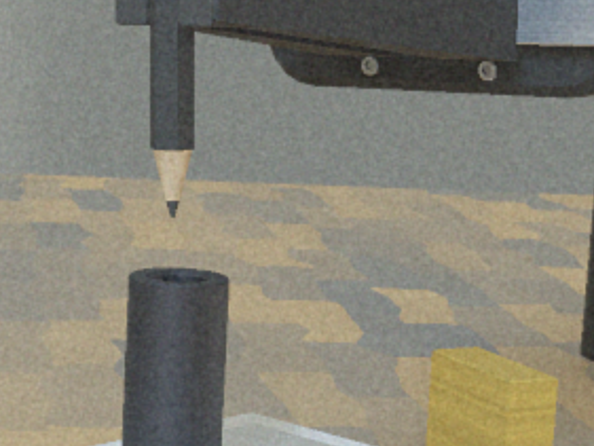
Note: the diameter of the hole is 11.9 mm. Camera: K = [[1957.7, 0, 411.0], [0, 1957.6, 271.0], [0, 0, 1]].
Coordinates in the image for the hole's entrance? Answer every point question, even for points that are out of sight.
(179, 276)

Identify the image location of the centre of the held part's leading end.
(172, 217)

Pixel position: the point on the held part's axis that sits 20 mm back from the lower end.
(172, 119)

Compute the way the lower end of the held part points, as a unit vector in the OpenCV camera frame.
[-0.01, 0.99, 0.14]

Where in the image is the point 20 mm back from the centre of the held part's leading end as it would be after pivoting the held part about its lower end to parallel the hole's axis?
(177, 120)

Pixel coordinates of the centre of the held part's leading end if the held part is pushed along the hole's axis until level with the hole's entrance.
(170, 273)

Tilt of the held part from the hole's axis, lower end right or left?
right

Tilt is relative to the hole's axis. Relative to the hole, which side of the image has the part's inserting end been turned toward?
Right

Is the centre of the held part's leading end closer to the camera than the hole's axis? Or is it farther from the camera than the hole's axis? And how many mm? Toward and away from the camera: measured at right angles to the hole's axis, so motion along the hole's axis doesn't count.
Can't tell exactly from this view: somewhere between 1.0 mm closer and 10.0 mm farther. A closer look or another angle would help.

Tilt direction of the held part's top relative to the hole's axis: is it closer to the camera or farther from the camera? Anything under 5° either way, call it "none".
none

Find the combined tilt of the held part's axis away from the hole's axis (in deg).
3
